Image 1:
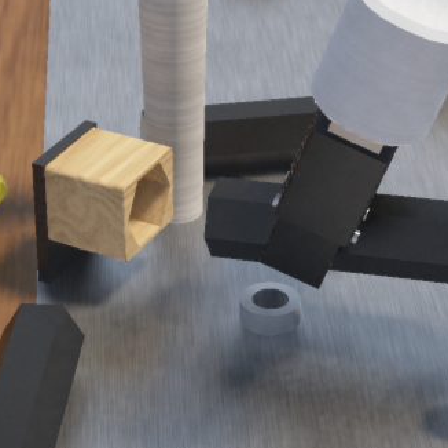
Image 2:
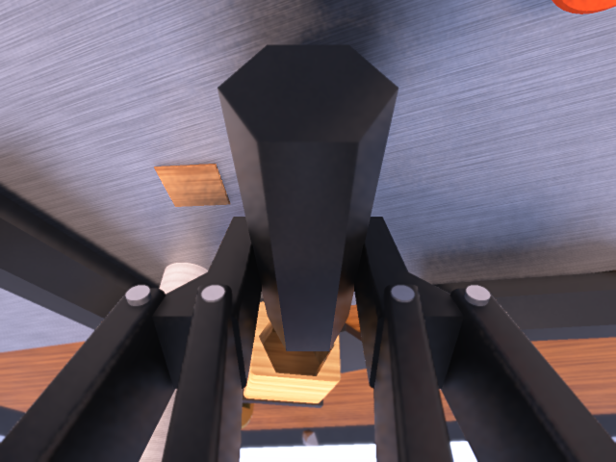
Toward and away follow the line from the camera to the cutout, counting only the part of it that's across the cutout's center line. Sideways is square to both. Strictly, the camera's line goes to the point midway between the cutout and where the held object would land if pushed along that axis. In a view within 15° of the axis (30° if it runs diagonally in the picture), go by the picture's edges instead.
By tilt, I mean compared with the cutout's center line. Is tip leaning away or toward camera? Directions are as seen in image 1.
toward

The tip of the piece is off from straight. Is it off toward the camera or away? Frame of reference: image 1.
toward

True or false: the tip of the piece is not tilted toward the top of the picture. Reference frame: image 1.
True

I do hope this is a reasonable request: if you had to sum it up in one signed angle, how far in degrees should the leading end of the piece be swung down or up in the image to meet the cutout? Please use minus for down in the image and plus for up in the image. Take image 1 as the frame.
+9°

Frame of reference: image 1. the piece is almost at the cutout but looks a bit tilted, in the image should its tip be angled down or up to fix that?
its tip should be angled up.

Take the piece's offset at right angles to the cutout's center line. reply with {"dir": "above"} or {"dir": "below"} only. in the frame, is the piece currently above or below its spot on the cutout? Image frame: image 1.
{"dir": "above"}

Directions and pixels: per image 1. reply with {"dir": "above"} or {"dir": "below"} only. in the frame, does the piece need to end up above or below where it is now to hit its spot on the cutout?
{"dir": "below"}
